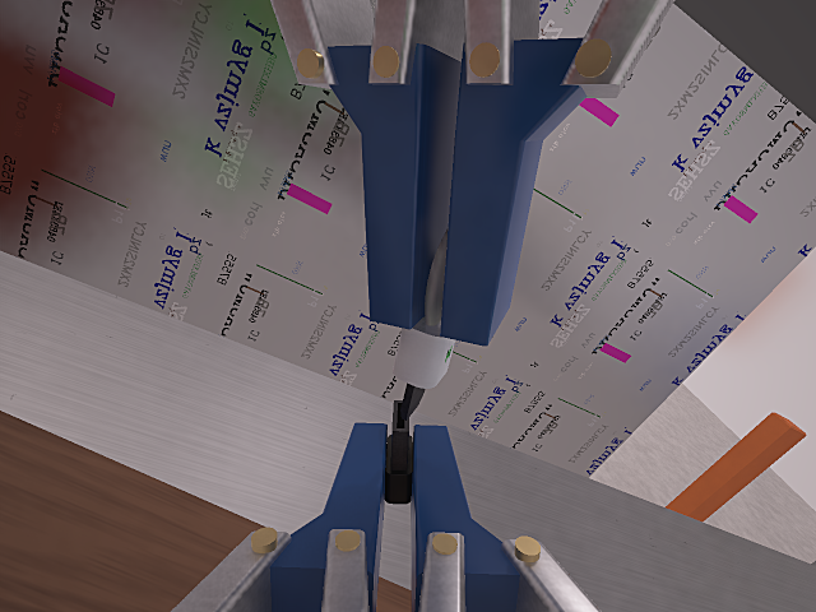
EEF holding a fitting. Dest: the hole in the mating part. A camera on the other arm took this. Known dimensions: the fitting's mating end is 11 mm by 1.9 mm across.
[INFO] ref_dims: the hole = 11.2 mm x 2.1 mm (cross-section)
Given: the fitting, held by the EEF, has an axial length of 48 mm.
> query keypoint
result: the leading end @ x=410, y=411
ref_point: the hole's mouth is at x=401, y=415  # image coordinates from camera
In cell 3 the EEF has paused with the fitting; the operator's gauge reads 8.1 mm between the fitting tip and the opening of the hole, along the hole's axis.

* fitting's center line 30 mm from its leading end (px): x=437, y=302
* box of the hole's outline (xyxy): [396, 402, 405, 428]
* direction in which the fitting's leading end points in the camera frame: [-0.20, 0.91, 0.37]
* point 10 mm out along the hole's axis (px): x=402, y=384
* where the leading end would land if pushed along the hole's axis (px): x=408, y=438
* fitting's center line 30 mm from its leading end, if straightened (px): x=415, y=299
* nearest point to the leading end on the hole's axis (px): x=402, y=390
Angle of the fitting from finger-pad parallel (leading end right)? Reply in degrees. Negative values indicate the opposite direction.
-9
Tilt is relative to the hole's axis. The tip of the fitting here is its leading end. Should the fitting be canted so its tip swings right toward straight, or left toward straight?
Right
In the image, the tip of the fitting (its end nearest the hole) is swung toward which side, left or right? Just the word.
left
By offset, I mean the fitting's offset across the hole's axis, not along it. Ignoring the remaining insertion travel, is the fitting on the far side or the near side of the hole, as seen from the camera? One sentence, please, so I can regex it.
It is on the near side.
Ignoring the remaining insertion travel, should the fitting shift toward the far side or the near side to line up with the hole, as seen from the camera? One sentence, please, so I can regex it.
It should shift toward the far side.
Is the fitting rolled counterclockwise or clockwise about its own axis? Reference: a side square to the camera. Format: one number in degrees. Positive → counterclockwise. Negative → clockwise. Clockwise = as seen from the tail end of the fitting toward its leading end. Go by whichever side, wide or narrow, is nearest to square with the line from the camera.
-15
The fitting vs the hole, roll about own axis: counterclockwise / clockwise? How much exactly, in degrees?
clockwise, 23°
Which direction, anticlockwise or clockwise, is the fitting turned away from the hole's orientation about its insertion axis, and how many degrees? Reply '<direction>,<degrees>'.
clockwise,23
